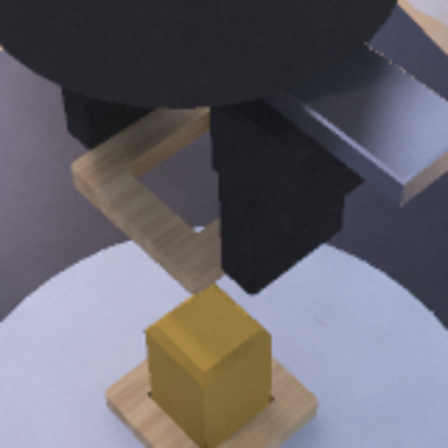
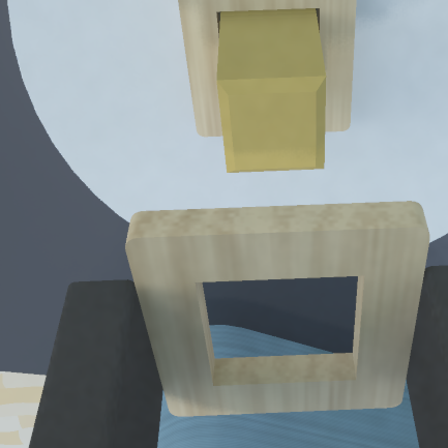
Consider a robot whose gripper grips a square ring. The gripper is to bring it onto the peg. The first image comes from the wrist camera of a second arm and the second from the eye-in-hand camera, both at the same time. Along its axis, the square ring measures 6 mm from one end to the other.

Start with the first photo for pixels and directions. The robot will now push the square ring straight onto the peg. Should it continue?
Yes. It's lined up and straight, so push it straight on.
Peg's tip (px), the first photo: [207, 327]
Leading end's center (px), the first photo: [204, 188]
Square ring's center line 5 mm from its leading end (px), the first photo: [203, 171]
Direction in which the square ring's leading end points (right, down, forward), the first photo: [0.02, 0.67, 0.74]
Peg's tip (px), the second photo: [273, 132]
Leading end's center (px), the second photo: [281, 307]
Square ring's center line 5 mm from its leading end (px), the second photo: [282, 332]
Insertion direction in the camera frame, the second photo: [-0.05, -0.75, 0.66]
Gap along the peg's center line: 48.8 mm
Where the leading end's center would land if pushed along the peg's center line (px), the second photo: [273, 129]
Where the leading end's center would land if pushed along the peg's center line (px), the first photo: [209, 325]
